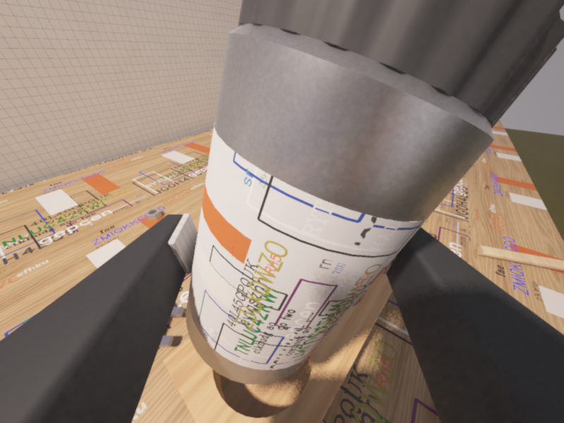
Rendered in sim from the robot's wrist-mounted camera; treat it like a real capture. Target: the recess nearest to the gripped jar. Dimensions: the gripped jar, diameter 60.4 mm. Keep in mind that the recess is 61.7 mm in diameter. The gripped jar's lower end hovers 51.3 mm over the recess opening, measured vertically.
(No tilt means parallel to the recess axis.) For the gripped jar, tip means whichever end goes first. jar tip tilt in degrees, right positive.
-20
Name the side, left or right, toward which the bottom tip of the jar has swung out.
left
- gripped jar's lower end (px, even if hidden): (256, 306)
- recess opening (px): (263, 348)
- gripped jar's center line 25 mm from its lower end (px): (272, 271)
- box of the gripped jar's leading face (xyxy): [191, 260, 312, 379]
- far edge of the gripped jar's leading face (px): (248, 260)
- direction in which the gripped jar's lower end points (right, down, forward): [-0.33, 0.80, 0.50]
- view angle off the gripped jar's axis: 35°
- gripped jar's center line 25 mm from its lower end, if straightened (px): (251, 274)
